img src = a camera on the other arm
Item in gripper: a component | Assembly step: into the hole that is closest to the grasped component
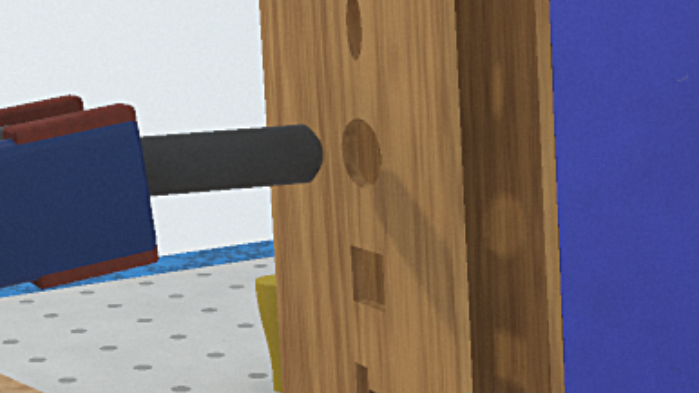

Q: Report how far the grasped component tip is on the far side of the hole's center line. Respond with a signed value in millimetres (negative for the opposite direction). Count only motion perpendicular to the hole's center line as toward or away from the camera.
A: +1
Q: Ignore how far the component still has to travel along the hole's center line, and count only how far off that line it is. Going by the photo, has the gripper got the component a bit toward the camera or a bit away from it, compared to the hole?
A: A bit away from the camera, 1 mm.
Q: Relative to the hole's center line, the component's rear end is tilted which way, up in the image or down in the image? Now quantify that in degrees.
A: 2° up
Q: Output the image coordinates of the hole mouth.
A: [360, 153]
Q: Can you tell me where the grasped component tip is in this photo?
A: [313, 152]
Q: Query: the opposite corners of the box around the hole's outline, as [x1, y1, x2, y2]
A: [341, 118, 380, 188]
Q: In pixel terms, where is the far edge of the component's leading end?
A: [303, 154]
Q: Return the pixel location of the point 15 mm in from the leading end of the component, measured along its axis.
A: [236, 159]
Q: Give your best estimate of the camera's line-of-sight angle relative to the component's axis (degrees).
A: 61
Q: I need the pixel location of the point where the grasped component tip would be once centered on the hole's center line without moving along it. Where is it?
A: [318, 158]
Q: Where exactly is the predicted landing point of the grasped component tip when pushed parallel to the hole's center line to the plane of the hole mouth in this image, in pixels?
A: [355, 147]
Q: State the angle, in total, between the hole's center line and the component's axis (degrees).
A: 2
